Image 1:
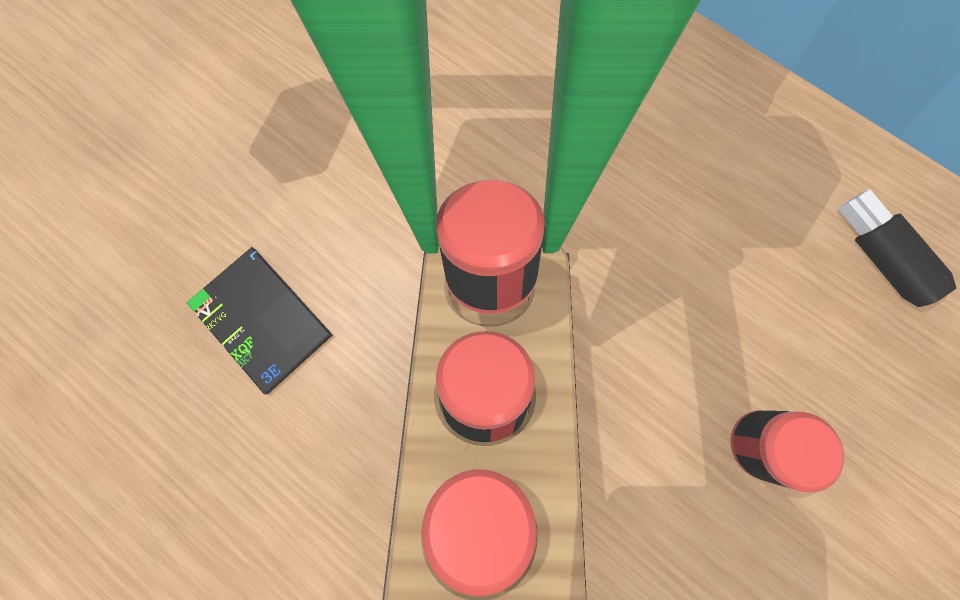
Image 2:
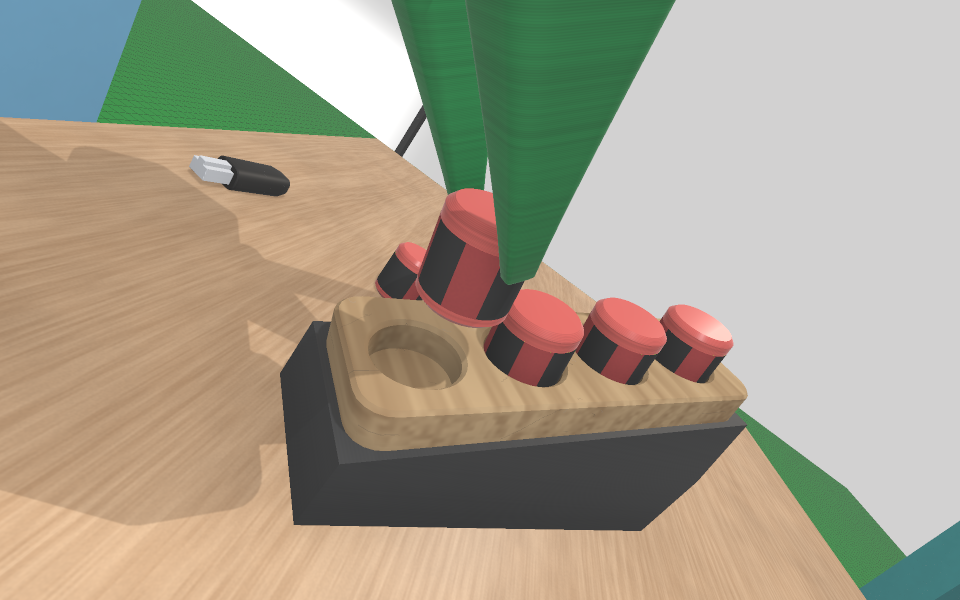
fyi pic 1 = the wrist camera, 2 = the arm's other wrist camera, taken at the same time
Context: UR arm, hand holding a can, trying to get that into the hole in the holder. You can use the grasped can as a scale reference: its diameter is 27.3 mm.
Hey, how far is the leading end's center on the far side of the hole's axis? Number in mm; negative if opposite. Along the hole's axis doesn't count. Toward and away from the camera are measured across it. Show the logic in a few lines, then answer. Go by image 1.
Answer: Image 1: leading end at (491, 276), hole at (489, 285)
Image 2: leading end at (460, 301), hole at (417, 351)
Let g be the gap along the axis, d the offset away from image 1's camera, and s the offset to the right in image 1
s ≈ 0.5 mm
In image 1 it looks 2.9 mm out along the axis: 0.5 g + 0.87 d = 2.9
In image 2 it looks 17.3 mm out along the axis: 0.8 g - 0.29 d + 0.53 s = 17.3
Solving: g = 18.6 mm, d = -7.4 mm
Answer: -7.4
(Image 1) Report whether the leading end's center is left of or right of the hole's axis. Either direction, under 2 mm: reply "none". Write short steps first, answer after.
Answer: Leading end at (491, 276), hole at (489, 285)
Gap along the axis ≈ 18.7 mm
Pushed straight in, it lands at (490, 304)
Its miss has a component of 1.5 px right
Scale that way ≈ 2.95 px/mm
Offset = 1.5 / 2.95 = 0.5 mm
Answer: none
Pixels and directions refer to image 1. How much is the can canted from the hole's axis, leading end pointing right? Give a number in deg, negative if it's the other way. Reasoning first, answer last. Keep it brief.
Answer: Leading end at (491, 276)
20 mm back along its center line: (490, 237)
If it were straight, that would be at (493, 236)
The difference has a component of 2.5 px left
At about 3.78 px/mm, that's 2.5 / 3.78 = 0.7 mm
Its tail end leans asin(0.7 / 20) = 2° that way, so its leading end points right
Answer: 2
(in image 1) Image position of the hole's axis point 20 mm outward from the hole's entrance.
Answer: (490, 252)
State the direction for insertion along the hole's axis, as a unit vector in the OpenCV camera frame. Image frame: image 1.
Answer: [0.00, 0.47, 0.88]
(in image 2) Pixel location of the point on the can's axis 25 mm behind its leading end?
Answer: (493, 224)
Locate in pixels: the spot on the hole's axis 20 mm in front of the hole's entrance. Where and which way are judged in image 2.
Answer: (437, 296)
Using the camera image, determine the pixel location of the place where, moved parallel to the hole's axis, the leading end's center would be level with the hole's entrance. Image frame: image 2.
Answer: (440, 351)
